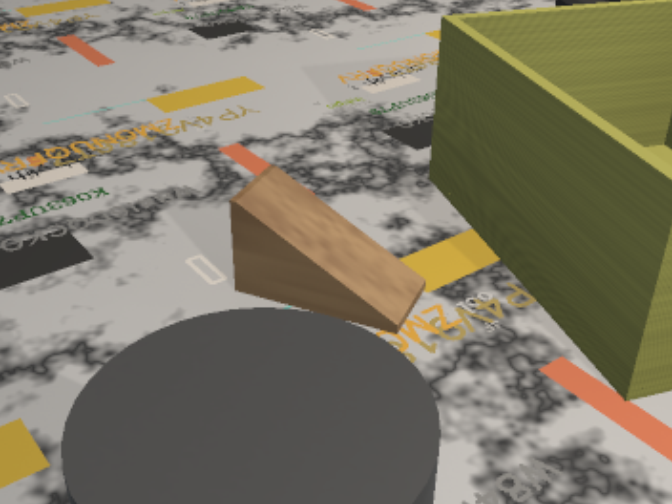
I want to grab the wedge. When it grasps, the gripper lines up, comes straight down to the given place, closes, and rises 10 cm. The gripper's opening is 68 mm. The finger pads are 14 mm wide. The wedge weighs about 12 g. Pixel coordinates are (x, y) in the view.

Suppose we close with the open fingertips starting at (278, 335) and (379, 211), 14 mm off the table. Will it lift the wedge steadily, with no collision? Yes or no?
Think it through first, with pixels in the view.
Way in: clear.
The fingers overlap it by 5 mm from their tips.
Width at the pads: 24 mm
Once gripped, the pads press on it head-on.
Weight: about 12 g
Center of mass: (309, 254), 8 mm horizontally from the middle of where it's gripped
The pads can hold that.
Answer: Yes
